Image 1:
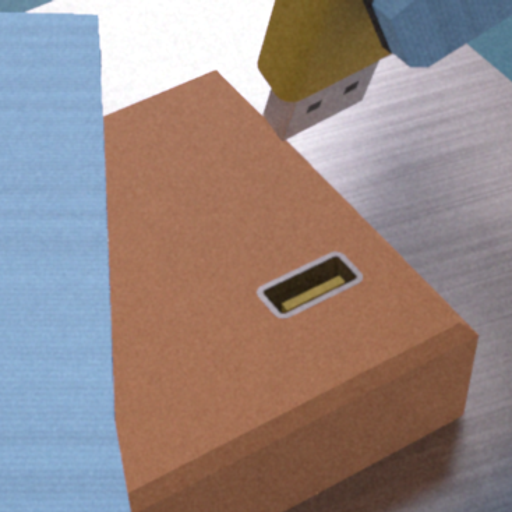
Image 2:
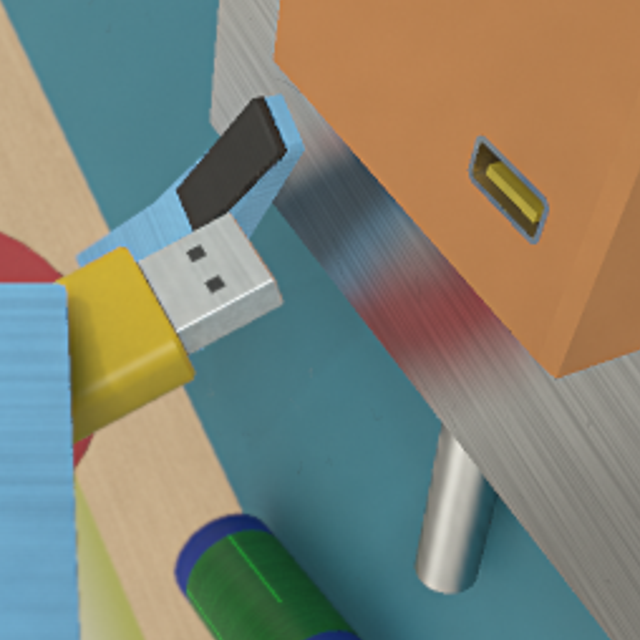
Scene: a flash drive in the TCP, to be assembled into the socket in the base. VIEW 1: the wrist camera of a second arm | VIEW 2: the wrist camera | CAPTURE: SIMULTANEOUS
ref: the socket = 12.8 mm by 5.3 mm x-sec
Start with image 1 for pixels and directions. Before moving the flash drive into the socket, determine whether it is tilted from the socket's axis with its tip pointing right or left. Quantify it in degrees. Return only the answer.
Left, 10 degrees

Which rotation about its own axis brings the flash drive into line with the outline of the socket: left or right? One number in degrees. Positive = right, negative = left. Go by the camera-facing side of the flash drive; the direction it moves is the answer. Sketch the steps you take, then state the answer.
Across its tip, its midline runs from (302, 93) to (322, 121)
Matched to the socket, that would run from (302, 92) to (322, 122)
So it's rolled about 2° right
=> -2

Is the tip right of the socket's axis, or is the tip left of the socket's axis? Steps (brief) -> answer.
Tip at (312, 107), socket at (310, 284)
Gap along the axis ≈ 32.2 mm
Pushed straight in, it lands at (304, 288)
Its miss has a component of 5.2 px left
Scale that way ≈ 7.27 px/mm
Offset = 5.2 / 7.27 = 0.7 mm
=> Left

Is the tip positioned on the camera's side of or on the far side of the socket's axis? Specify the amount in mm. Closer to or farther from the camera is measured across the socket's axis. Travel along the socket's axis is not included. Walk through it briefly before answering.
Image 1: tip at (312, 107), socket at (310, 284)
Image 2: tip at (257, 256), socket at (507, 189)
Let g be the gap along the axis, d the offset away from image 1's camera, and s the offset to the right in image 1
s ≈ -0.7 mm
In image 1 it looks 21.3 mm out along the axis: 0.68 g + 0.74 d = 21.3
In image 2 it looks 27.0 mm out along the axis: 0.83 g - 0.56 d - 0.07 s = 27.0
Solving: g = 32.0 mm, d = -0.7 mm
=> Camera's side, 0.7 mm

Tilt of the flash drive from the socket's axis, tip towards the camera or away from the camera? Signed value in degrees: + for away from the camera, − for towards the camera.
+18

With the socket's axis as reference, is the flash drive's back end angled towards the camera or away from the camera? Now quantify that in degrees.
Towards, 18 degrees

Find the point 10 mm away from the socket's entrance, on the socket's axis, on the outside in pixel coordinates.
(312, 233)

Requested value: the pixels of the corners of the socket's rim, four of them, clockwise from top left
(260, 291), (337, 254), (359, 278), (282, 315)

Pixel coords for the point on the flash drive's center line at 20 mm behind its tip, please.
(348, 11)

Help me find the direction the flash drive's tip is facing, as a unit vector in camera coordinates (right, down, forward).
[-0.11, 0.34, 0.93]

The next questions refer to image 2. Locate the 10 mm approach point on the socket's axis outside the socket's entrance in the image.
(434, 210)

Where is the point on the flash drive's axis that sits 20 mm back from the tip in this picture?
(96, 343)

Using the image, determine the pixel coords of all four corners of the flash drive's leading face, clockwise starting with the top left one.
(229, 210), (275, 279), (285, 304), (240, 236)

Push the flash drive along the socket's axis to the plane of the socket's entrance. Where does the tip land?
(501, 185)
